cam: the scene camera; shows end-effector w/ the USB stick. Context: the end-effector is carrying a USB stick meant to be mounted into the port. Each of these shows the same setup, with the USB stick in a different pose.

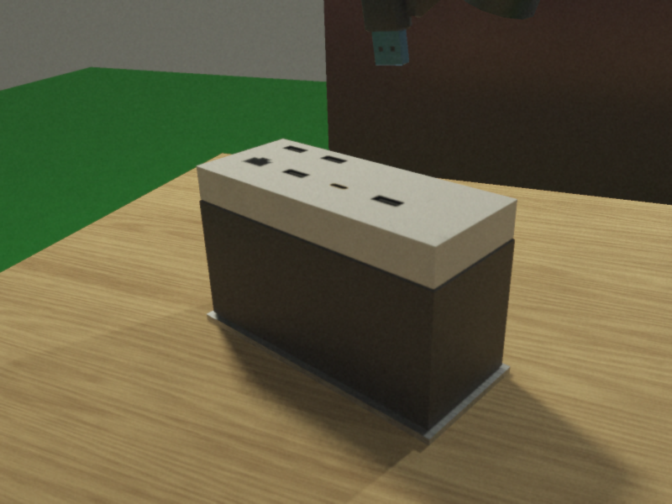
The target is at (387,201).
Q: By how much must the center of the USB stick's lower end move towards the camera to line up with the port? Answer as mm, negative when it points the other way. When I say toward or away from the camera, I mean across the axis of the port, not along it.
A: 1.6

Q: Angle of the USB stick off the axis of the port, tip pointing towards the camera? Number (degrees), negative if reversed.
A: -1

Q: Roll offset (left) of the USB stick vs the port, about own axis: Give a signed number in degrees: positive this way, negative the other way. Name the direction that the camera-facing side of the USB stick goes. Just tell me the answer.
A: -2

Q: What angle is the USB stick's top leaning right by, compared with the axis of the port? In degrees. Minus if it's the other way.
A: -7
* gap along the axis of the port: 52.1 mm

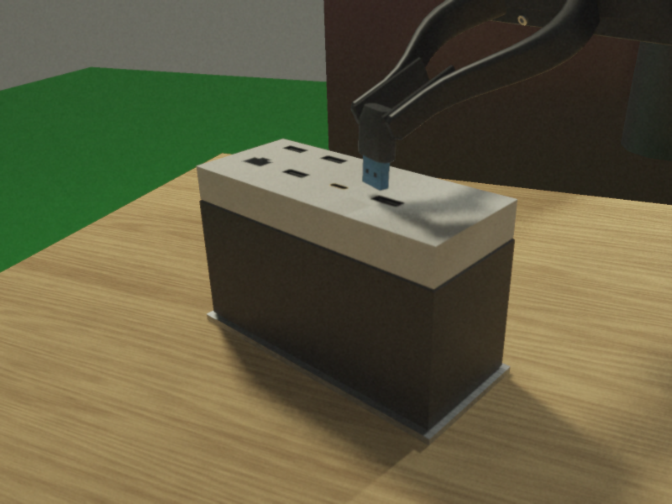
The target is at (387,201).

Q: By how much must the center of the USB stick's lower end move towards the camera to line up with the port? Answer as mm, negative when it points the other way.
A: 5.4

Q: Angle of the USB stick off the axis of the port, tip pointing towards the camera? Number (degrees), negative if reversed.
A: -1

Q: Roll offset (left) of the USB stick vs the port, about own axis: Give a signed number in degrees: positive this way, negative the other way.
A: 13

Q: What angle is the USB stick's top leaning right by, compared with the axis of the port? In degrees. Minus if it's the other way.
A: 2

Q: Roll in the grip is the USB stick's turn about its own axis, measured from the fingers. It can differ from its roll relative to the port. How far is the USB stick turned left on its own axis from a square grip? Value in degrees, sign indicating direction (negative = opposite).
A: -4
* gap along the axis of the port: 4.4 mm

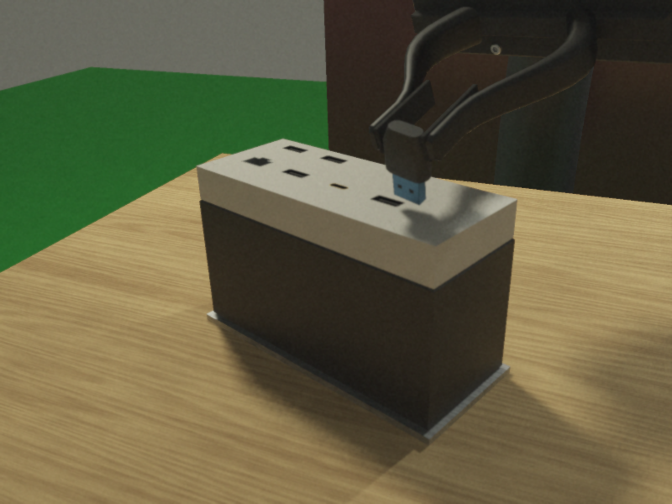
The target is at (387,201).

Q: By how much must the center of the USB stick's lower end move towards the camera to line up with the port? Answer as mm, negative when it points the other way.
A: -7.5

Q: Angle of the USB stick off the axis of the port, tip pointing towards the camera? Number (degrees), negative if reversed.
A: -20

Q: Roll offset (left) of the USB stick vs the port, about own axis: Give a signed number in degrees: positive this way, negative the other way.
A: -1

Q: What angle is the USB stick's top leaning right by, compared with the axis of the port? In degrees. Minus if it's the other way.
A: -4

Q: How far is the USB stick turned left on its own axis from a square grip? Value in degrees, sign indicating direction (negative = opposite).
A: 1
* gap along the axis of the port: 4.7 mm

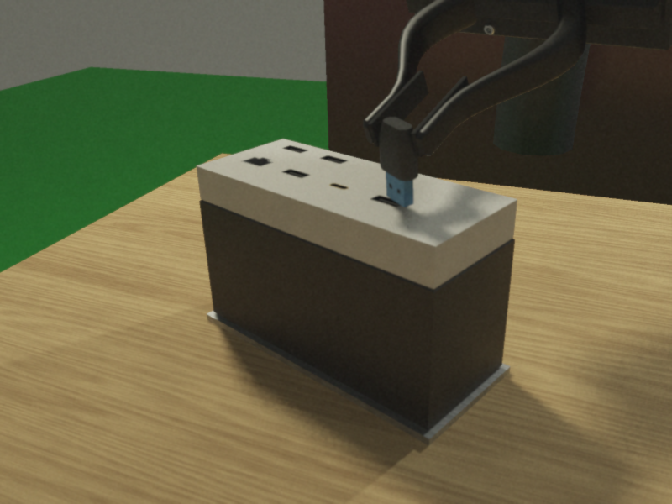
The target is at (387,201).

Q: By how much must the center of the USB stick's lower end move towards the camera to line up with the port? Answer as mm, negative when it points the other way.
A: -5.4

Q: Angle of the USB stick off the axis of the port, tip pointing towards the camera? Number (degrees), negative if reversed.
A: -7

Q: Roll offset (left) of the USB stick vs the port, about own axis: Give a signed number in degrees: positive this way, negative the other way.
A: 17

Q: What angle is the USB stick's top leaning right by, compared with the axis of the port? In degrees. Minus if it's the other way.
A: -3

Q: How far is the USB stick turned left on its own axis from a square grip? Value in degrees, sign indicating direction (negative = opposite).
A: 17
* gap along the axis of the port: 2.5 mm

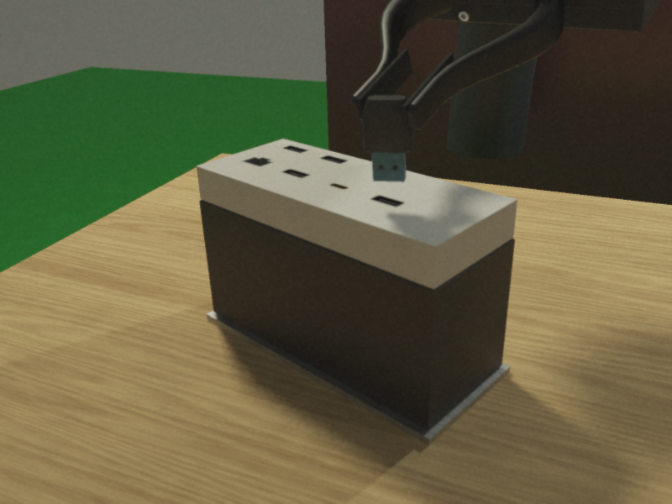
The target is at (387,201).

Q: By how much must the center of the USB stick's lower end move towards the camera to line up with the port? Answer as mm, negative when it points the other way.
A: -6.1

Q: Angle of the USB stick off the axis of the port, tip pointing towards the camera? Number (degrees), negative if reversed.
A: -3

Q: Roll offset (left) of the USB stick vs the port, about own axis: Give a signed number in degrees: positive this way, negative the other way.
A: -29

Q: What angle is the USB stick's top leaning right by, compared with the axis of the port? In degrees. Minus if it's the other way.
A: -2

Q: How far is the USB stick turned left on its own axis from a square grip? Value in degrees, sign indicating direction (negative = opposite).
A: -24
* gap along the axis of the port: 11.1 mm

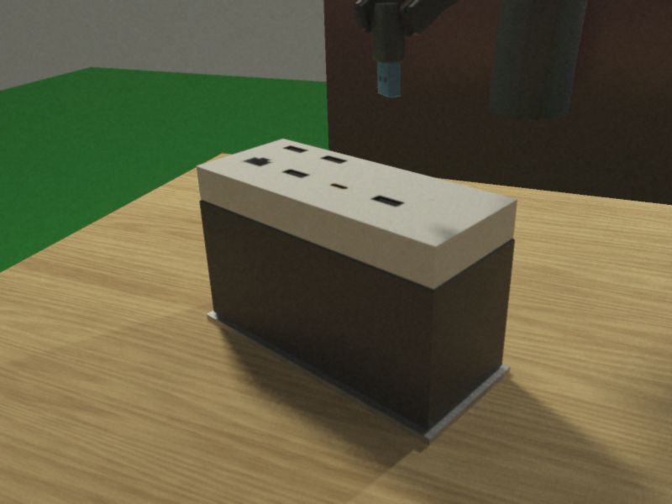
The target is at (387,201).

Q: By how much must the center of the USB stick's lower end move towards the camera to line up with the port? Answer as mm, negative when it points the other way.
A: 1.7

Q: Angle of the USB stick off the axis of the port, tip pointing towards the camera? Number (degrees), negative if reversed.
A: 4

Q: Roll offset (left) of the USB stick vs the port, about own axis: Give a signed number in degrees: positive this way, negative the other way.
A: 31

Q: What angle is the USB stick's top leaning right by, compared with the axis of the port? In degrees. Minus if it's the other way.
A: -2

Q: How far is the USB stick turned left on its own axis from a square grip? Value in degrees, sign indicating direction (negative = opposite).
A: 31
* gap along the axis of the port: 41.0 mm

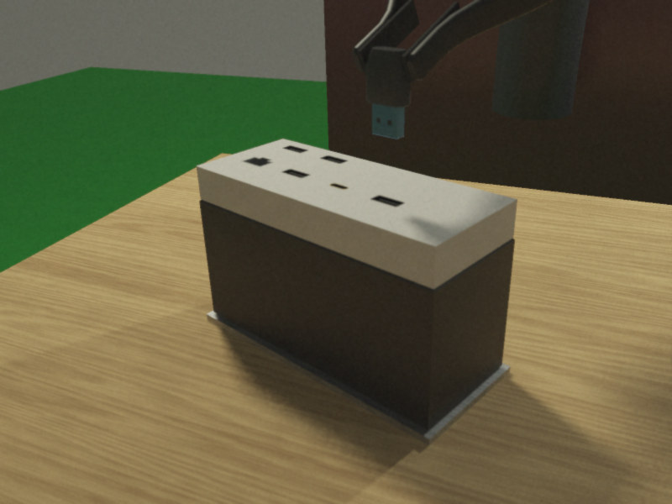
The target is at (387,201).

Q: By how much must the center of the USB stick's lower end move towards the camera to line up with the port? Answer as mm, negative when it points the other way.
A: 0.0

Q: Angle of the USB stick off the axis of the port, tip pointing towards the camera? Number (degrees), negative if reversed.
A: 0

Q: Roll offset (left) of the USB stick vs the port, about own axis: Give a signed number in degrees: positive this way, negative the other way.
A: 0

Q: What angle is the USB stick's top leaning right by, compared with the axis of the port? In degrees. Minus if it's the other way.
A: 0

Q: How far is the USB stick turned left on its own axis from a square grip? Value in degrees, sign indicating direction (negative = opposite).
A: 0
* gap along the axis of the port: 26.4 mm

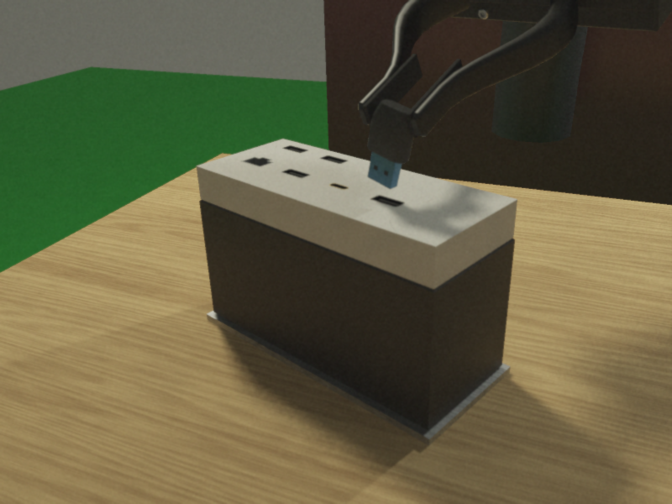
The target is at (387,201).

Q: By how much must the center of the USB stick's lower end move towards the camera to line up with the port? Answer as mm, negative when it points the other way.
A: 2.6

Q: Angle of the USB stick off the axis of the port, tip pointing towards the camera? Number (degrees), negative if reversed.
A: -7

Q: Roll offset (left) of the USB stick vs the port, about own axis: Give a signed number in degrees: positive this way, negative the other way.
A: 0

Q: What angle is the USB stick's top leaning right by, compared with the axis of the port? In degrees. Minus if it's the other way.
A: 10

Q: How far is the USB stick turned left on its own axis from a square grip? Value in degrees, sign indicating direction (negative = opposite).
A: 0
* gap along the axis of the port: 6.9 mm
